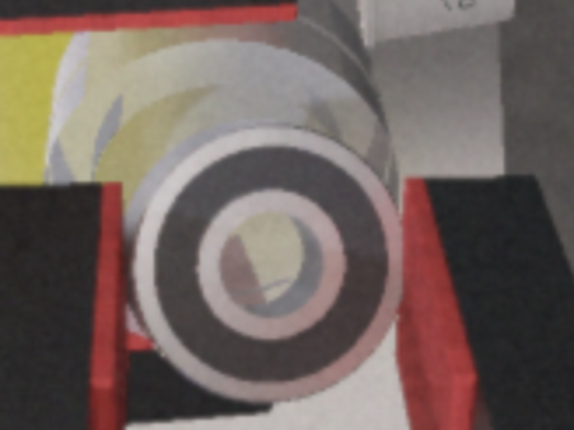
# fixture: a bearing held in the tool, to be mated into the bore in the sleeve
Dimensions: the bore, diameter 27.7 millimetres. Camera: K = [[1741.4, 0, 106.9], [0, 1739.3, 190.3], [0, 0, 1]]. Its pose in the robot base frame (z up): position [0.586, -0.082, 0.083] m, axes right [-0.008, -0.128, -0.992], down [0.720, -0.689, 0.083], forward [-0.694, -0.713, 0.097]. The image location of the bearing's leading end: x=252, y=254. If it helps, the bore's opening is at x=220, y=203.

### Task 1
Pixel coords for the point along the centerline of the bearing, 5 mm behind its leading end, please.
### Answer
x=264, y=260

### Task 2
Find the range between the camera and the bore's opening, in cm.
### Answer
18.5 cm

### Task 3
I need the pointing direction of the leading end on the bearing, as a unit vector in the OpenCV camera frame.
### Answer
[-0.14, -0.09, 0.99]

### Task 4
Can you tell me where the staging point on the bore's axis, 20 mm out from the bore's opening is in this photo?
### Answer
x=226, y=306

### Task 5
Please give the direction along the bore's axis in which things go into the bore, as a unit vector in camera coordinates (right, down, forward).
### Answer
[0.03, -0.49, 0.87]

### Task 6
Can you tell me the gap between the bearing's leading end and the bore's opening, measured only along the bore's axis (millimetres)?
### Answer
11.7

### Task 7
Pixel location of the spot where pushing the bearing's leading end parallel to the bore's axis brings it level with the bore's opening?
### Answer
x=247, y=196

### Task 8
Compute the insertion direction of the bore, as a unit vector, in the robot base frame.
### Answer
[-0.96, -0.29, 0.01]

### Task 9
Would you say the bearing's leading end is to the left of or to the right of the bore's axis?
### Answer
right

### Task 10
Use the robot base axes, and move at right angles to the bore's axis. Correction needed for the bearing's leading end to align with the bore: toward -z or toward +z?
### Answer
+z

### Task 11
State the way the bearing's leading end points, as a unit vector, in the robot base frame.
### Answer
[-0.75, -0.63, 0.22]

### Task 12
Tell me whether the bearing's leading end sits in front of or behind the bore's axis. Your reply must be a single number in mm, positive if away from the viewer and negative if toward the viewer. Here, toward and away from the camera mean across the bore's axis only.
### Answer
-0.6

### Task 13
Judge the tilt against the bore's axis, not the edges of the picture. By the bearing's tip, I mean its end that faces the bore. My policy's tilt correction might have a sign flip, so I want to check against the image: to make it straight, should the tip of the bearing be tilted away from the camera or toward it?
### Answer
The tip should be tilted toward the camera.

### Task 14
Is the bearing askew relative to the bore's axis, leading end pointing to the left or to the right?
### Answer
left

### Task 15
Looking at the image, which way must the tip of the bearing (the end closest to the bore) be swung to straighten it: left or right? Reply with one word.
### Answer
right

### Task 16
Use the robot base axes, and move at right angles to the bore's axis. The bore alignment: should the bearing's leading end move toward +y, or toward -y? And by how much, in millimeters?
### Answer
0.5 mm -y
